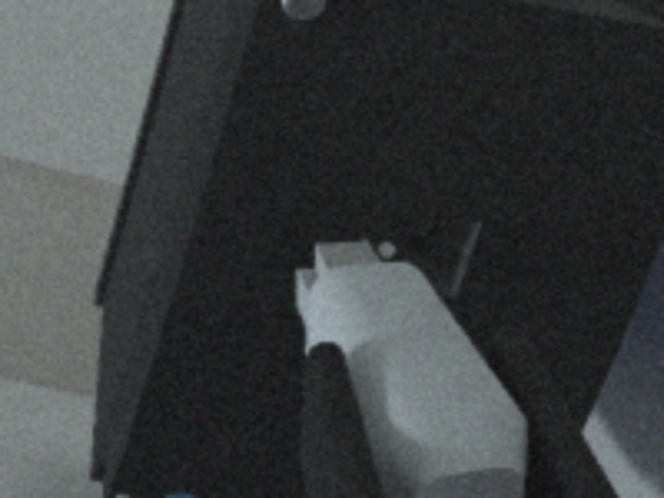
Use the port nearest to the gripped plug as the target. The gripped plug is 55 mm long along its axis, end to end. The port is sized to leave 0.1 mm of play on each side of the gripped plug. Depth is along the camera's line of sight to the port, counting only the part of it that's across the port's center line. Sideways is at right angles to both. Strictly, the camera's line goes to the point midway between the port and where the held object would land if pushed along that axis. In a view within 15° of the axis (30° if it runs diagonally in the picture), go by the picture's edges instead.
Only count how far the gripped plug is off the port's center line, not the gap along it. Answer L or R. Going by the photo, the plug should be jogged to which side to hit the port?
R
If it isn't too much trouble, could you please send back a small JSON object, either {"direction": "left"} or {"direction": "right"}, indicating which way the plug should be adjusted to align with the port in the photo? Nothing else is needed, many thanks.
{"direction": "right"}
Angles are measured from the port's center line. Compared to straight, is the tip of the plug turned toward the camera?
No
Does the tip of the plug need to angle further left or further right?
Further right
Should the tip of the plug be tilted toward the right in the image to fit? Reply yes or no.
yes
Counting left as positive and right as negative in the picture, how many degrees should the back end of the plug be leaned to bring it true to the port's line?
3°
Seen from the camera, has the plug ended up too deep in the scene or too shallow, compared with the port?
Too shallow
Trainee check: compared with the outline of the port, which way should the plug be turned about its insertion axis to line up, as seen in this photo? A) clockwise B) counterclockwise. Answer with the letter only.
A
